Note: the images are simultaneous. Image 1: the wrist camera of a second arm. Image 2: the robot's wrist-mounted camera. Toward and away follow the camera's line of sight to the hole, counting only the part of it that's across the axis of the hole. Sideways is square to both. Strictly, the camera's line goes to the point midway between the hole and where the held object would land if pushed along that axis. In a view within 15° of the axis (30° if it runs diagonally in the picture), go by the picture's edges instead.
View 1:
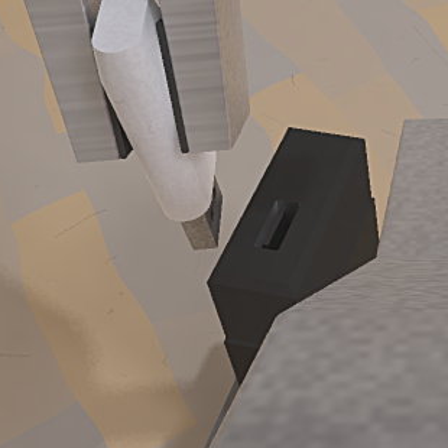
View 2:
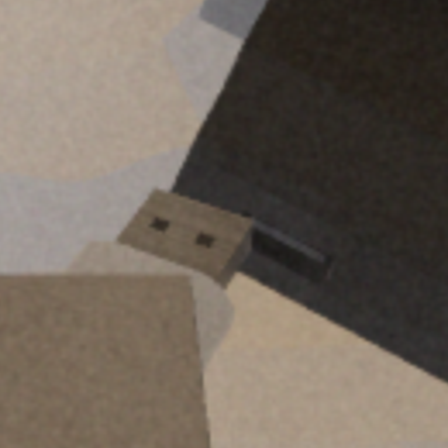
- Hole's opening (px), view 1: (277, 224)
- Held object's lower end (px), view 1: (208, 222)
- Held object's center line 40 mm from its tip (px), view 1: (140, 62)
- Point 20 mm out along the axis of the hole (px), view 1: (260, 151)
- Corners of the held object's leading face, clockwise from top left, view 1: (199, 198), (223, 196), (218, 248), (192, 250)
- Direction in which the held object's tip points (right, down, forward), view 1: [0.04, 0.63, 0.78]
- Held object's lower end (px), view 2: (202, 217)
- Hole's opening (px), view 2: (282, 248)
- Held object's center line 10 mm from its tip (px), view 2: (165, 272)
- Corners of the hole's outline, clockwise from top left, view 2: (242, 209), (339, 260), (322, 287), (227, 236)
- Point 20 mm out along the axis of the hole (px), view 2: (231, 368)
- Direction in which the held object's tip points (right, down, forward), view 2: [0.50, -0.46, 0.73]
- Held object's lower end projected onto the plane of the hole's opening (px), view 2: (229, 165)
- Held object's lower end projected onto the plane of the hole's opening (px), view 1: (219, 256)
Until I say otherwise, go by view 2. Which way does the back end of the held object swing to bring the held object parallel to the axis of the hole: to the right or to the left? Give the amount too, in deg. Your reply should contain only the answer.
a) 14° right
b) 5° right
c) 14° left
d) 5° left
b
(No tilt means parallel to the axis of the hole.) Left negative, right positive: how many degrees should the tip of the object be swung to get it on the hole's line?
-5°
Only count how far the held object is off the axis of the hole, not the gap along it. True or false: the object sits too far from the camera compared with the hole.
False
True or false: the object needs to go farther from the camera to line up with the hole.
True
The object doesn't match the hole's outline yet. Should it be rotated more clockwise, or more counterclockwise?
It should be rotated more clockwise.
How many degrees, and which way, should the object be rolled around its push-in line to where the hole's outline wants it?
18° clockwise.
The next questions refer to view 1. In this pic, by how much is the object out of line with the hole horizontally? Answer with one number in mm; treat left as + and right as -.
+12.2 mm
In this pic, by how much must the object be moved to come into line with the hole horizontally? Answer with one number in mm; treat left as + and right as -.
-12.2 mm
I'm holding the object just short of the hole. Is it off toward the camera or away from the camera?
It's off toward the camera.
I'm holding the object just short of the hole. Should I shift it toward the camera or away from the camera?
I should shift it away from the camera.
